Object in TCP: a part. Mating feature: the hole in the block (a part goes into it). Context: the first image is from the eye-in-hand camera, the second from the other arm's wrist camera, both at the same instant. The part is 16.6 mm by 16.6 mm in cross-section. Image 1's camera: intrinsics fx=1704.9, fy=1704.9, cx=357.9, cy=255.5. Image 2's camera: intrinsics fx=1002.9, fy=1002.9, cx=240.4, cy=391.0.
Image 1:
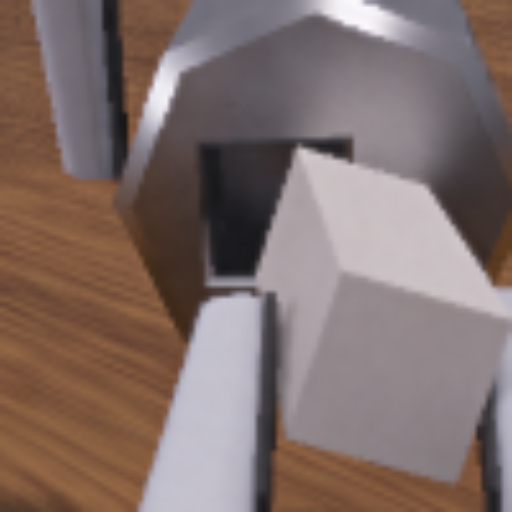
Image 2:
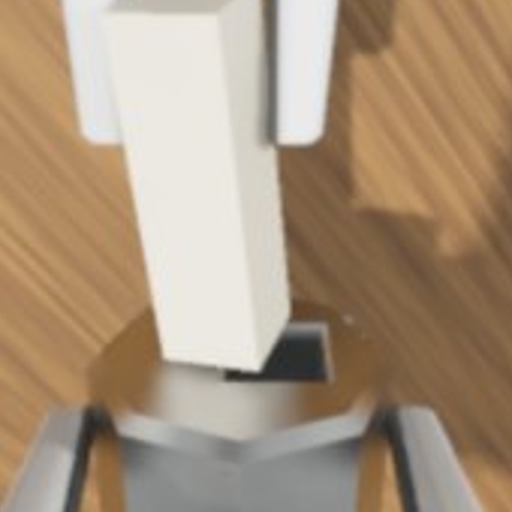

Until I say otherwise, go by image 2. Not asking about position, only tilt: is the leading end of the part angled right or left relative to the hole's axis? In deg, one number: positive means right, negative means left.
6
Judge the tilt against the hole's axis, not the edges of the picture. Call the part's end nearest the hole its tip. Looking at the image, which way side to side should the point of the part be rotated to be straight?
Left
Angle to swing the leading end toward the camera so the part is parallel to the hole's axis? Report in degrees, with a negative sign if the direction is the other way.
3
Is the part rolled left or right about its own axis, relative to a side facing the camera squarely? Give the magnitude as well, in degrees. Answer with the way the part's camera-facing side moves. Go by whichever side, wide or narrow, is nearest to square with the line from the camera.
left, 25°
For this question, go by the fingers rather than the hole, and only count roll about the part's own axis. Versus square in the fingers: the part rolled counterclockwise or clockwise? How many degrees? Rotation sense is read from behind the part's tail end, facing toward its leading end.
clockwise, 20°
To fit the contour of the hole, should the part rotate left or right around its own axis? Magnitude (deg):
right, 20°
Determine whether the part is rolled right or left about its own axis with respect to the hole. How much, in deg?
left, 20°
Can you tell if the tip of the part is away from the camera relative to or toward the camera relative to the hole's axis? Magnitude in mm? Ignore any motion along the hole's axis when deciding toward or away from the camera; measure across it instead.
away, 2 mm
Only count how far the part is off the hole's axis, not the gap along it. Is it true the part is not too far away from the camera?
No
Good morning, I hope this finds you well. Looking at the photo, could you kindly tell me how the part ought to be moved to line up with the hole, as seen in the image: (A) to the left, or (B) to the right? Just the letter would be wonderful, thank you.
B
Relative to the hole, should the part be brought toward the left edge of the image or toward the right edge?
It should be brought toward the right edge.
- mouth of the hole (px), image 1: (277, 213)
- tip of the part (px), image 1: (341, 229)
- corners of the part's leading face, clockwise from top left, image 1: (297, 146), (426, 185), (383, 310), (256, 273)
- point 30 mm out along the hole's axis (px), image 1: (265, 293)
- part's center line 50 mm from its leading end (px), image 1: (391, 357)
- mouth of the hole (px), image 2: (274, 351)
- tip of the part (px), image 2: (228, 336)
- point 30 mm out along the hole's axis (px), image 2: (278, 185)
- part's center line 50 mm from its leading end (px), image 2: (188, 42)
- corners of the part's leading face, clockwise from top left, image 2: (201, 304), (289, 314), (258, 370), (164, 358)
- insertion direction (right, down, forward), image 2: [0.00, 0.83, 0.56]
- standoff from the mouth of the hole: 2 mm
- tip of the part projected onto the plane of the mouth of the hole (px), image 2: (228, 346)
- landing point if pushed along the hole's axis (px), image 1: (341, 224)
